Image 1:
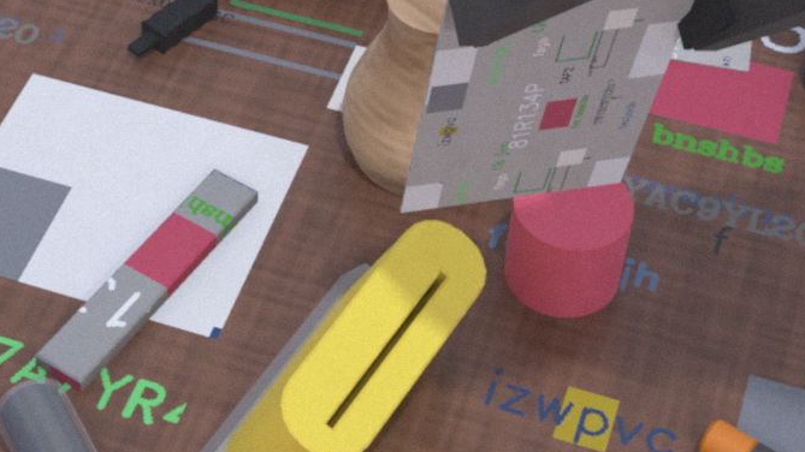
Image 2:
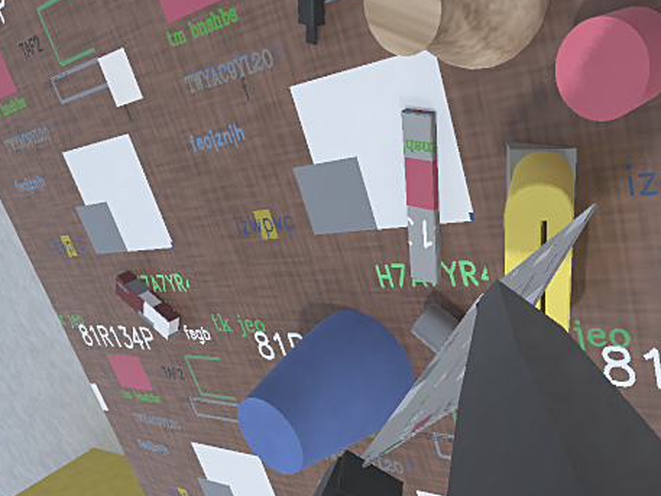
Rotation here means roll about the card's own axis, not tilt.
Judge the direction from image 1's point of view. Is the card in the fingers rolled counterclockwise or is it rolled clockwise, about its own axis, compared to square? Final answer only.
Clockwise
